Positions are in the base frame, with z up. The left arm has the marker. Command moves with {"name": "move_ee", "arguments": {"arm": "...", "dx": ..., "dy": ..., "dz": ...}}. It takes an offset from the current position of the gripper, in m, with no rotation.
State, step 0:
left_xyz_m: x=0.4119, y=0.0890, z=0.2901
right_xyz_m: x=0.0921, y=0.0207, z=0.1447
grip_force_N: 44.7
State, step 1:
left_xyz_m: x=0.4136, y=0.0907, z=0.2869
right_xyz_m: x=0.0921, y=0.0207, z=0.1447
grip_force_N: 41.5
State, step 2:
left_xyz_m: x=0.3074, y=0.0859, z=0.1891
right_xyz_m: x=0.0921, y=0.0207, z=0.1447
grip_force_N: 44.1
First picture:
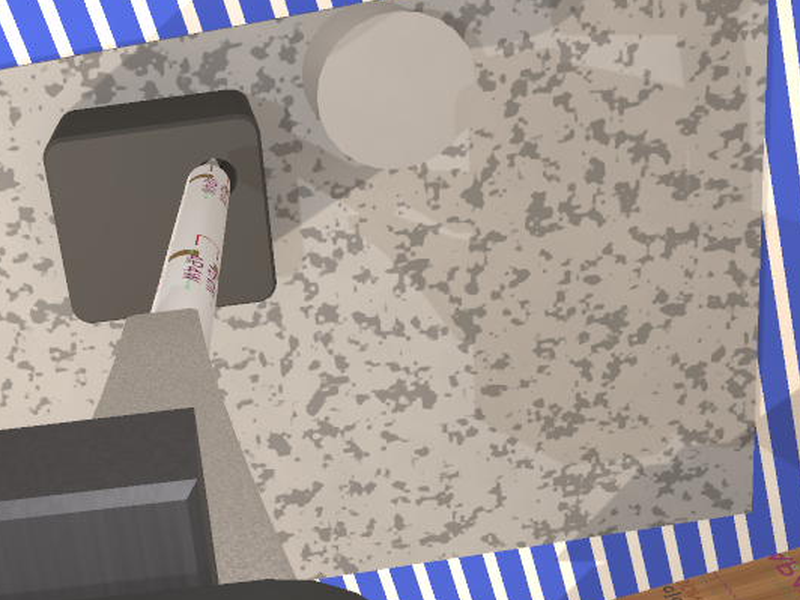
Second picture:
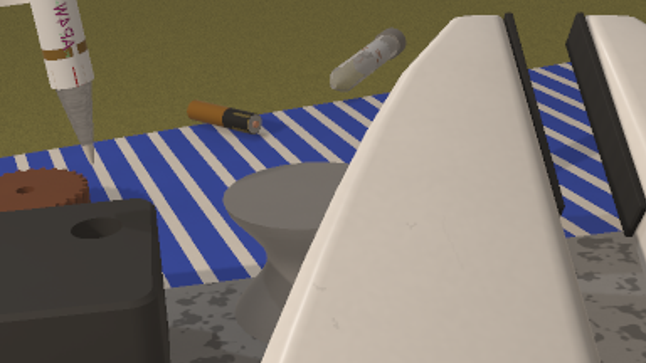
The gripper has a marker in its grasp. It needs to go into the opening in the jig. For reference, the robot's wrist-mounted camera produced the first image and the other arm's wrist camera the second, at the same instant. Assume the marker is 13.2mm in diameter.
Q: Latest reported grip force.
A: 44.1 N
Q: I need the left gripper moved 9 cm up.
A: {"name": "move_ee", "arguments": {"arm": "left", "dx": 0.0000, "dy": 0.0000, "dz": 0.0900}}
